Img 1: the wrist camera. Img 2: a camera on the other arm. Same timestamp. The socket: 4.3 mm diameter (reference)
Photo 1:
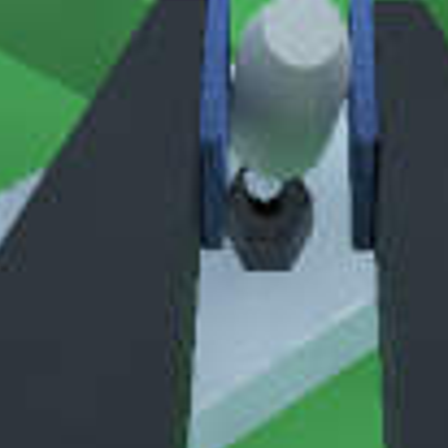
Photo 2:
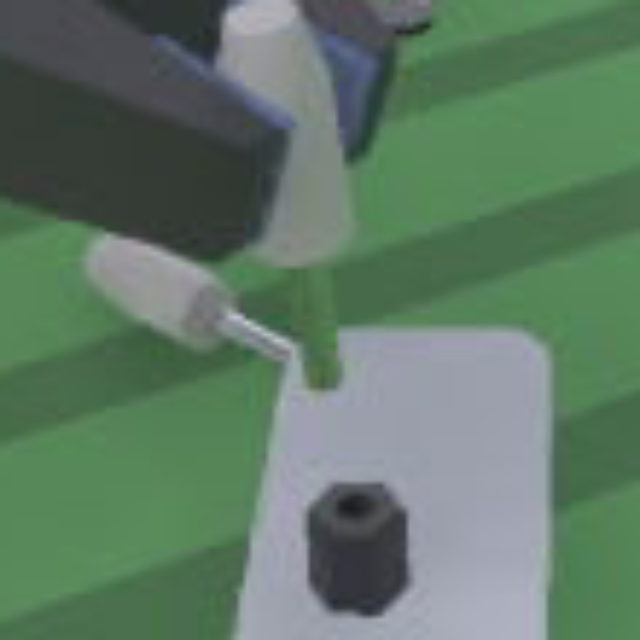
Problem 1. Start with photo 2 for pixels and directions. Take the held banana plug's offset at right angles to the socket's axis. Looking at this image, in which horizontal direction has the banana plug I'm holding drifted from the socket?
To the left.

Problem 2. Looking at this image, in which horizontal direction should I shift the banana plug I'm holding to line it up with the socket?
To the right.

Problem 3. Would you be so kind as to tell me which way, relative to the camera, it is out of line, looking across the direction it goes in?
Away from the camera

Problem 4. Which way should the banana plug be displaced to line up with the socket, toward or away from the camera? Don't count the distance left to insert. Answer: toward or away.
toward

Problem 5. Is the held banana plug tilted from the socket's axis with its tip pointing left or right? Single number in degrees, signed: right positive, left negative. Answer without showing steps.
5

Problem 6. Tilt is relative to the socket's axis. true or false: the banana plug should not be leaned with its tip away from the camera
true

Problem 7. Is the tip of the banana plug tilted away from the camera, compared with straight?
Yes
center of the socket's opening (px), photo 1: (267, 197)
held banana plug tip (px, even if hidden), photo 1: (264, 180)
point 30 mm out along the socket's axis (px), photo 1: (265, 90)
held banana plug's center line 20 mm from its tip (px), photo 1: (280, 115)
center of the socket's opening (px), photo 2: (355, 507)
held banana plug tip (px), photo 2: (326, 383)
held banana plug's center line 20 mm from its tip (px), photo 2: (297, 217)
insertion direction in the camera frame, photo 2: [0.11, 0.84, 0.53]
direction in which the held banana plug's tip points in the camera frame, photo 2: [0.20, 0.81, 0.55]
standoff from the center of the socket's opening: 14 mm
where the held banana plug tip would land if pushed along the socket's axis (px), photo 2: (332, 496)
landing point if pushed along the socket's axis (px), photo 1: (265, 226)

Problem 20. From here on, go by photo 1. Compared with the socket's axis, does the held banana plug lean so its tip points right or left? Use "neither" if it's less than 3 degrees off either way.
left

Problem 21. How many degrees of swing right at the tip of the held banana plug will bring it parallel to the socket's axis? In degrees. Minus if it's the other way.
5

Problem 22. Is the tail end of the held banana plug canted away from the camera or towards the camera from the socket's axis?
towards

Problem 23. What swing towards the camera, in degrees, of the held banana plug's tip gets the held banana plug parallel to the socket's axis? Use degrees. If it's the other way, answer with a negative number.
3
